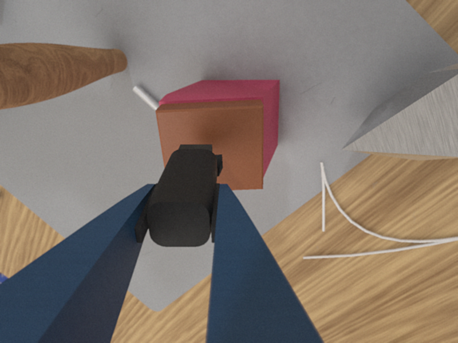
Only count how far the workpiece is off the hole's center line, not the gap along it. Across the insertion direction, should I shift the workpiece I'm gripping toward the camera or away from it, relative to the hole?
I should shift it away from the camera.

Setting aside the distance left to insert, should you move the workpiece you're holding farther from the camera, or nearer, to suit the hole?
Farther

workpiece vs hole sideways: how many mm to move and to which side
6.1 mm, right

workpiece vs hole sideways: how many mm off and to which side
6.1 mm, left
